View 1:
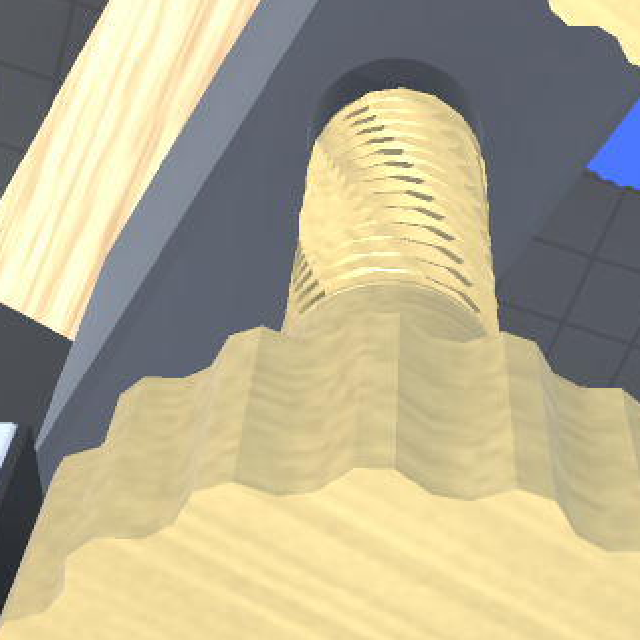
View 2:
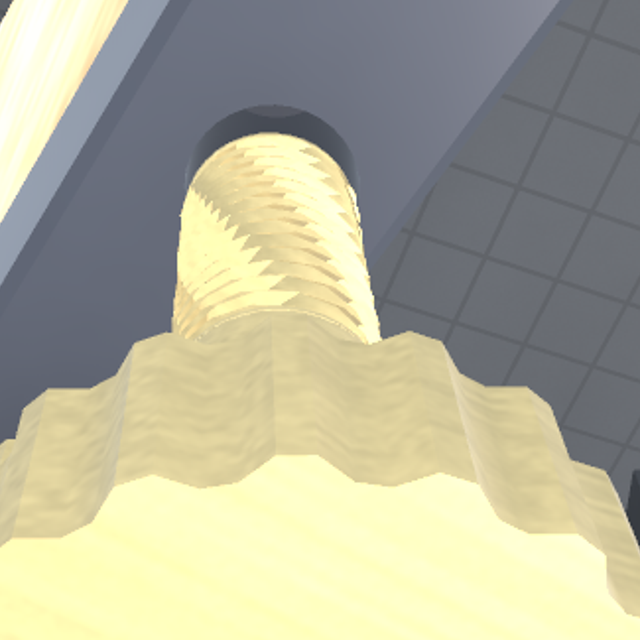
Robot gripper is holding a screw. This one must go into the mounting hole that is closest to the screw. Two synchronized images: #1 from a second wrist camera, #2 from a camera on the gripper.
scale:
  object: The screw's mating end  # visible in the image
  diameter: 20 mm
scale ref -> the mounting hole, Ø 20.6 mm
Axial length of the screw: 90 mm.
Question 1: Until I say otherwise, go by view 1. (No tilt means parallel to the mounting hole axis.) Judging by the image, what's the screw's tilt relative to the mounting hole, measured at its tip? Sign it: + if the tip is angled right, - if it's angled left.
2°

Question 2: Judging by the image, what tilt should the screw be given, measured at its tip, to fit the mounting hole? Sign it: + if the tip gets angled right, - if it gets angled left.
-2°

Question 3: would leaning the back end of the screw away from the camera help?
no

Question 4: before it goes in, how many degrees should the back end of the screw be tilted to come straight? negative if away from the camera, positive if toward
+2°
